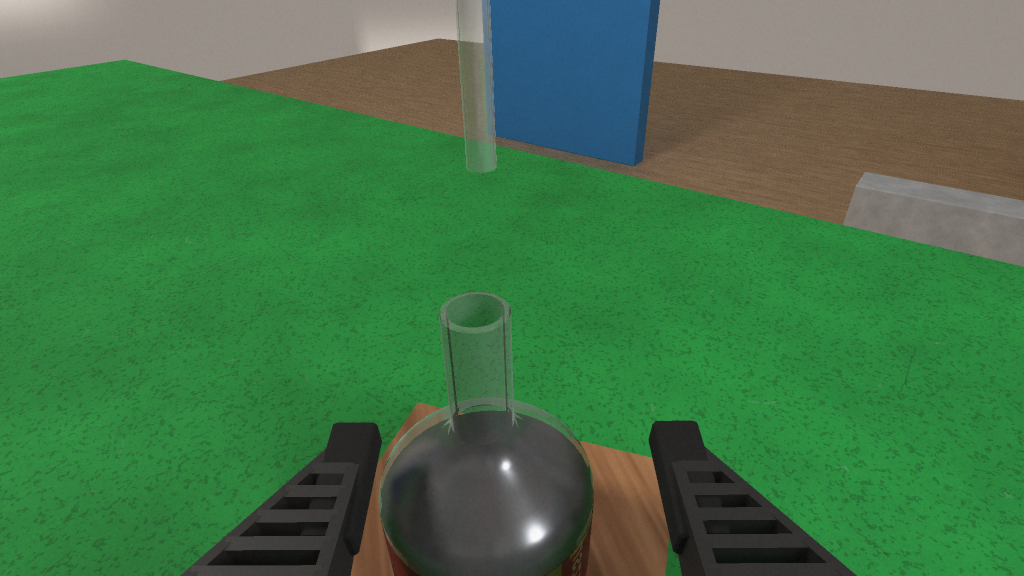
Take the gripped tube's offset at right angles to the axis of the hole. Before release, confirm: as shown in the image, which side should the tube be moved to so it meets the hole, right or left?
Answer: Left
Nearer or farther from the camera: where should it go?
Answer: nearer
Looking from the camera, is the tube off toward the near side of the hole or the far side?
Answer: Far side
